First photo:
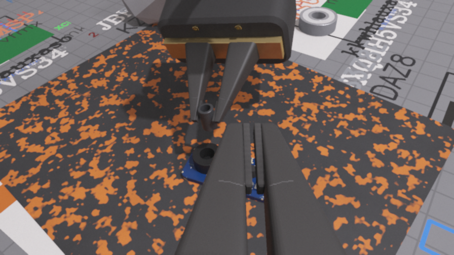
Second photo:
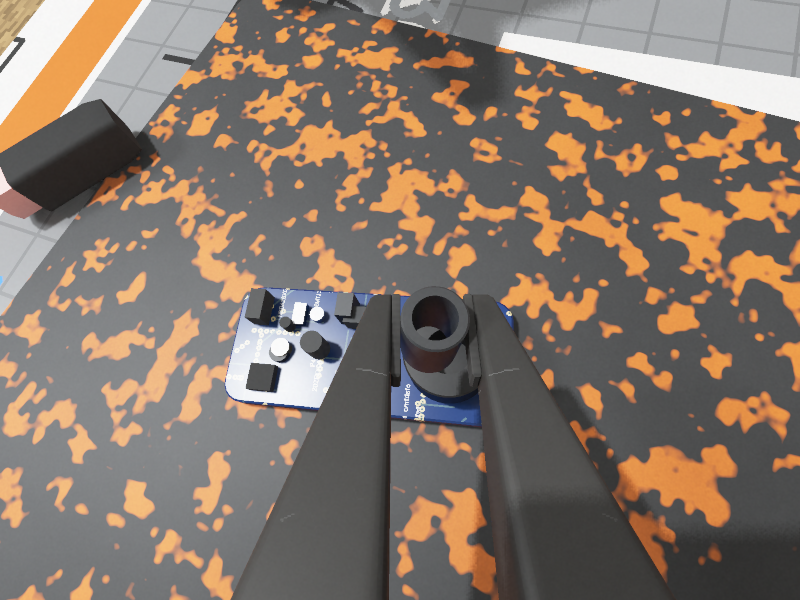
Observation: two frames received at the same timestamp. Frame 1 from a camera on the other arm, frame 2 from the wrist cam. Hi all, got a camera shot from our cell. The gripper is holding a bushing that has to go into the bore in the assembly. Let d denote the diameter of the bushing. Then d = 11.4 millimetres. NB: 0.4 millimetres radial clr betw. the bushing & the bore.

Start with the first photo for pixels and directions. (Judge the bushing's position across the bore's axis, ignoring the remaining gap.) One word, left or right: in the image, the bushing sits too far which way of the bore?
right
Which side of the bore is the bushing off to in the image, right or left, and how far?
Right, 5.2 mm
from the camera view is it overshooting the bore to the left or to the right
to the right
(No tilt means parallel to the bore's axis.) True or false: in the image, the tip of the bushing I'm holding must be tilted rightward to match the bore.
False
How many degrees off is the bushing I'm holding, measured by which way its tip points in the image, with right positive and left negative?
6°
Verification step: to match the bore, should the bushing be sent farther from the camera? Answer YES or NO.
NO
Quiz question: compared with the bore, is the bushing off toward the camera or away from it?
Away from it
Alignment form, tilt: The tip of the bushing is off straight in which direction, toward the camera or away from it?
The tip is off straight by 3° toward the camera.
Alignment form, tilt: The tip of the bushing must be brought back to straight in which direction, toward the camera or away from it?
The tip must be brought back 3° away from the camera.
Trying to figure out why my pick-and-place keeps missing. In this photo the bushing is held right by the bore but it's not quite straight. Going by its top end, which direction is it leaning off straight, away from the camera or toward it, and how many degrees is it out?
Away from the camera, 3°
